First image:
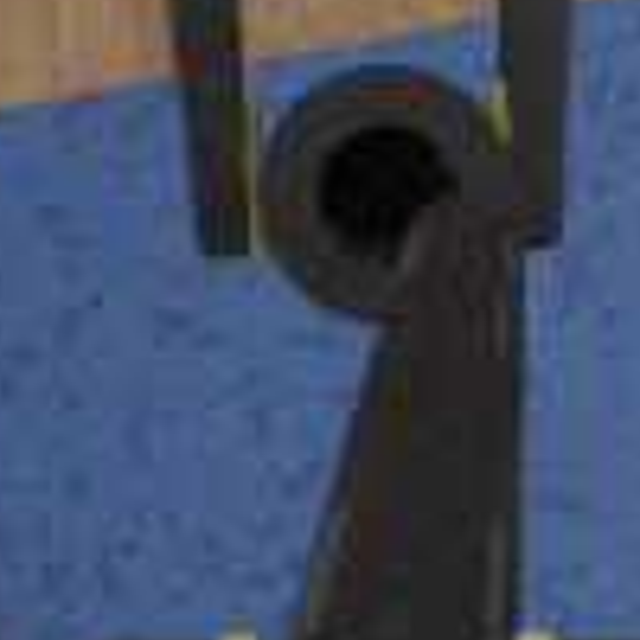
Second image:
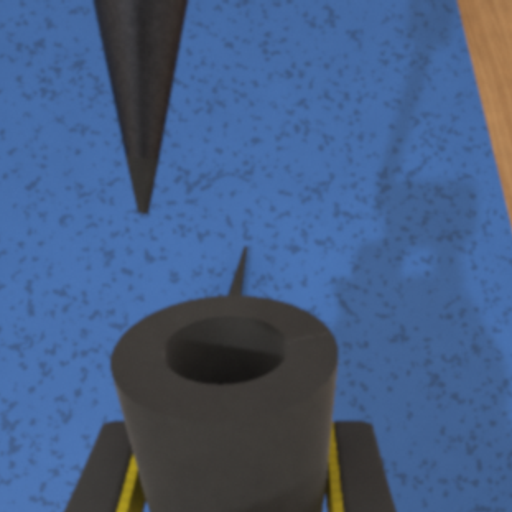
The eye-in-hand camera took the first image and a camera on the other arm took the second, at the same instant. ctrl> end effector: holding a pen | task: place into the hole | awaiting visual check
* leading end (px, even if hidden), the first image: (472, 207)
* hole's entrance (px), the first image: (387, 197)
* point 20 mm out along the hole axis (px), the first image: (399, 208)
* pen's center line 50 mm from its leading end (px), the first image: (448, 360)
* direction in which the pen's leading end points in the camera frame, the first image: [0.01, -0.36, 0.93]
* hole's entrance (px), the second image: (226, 346)
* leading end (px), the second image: (143, 212)
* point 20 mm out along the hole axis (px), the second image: (210, 155)
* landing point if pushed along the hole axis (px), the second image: (166, 345)
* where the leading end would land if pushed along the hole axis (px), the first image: (457, 198)

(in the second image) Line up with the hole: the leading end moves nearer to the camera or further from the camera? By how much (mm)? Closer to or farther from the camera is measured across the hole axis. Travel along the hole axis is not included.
nearer, 1.7 mm

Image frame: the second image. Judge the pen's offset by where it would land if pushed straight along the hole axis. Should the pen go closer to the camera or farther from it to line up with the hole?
Closer

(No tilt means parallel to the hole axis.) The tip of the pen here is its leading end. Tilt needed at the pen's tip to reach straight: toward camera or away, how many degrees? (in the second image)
Away, 7°

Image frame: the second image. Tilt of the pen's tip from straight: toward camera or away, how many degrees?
Toward, 7°

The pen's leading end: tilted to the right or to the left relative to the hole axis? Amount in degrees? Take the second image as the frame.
left, 9°

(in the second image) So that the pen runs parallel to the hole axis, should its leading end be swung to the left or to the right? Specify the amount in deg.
right, 9°

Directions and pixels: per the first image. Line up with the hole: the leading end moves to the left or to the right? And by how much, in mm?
left, 6.9 mm

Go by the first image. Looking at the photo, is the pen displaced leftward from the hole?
No

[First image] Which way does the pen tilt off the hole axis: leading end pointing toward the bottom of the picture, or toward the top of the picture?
up
